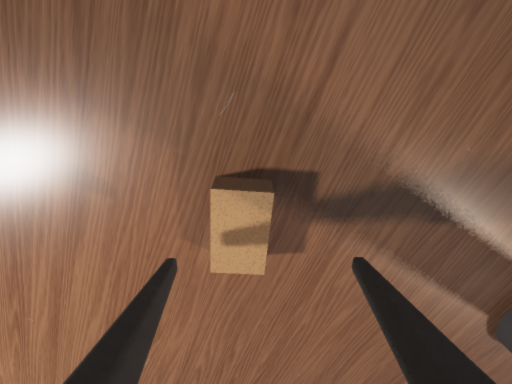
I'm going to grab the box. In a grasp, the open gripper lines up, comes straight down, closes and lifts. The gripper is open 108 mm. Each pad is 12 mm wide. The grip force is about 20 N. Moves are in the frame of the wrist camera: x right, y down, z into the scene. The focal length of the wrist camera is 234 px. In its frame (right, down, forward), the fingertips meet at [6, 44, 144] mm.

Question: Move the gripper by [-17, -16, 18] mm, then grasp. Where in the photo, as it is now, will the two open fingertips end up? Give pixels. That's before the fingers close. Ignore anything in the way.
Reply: [161, 231] and [317, 231]

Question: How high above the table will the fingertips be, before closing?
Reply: 19 mm

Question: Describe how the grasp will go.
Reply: It's held firmly, and lifts cleanly.
